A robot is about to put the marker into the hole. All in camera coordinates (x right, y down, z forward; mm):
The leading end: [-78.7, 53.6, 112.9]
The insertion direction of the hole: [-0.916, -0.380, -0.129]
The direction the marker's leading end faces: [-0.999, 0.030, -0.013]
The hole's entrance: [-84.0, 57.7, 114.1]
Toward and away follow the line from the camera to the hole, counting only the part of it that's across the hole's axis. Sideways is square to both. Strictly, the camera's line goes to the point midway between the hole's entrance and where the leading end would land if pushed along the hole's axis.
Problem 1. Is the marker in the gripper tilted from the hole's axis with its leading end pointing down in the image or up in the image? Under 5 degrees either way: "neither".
Down
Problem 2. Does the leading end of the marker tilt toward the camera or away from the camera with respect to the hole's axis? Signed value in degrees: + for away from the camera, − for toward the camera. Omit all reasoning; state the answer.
19.5
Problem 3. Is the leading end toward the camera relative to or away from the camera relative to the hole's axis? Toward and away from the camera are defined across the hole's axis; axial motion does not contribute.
Toward
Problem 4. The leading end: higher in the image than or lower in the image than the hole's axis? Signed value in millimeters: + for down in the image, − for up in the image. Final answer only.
-4
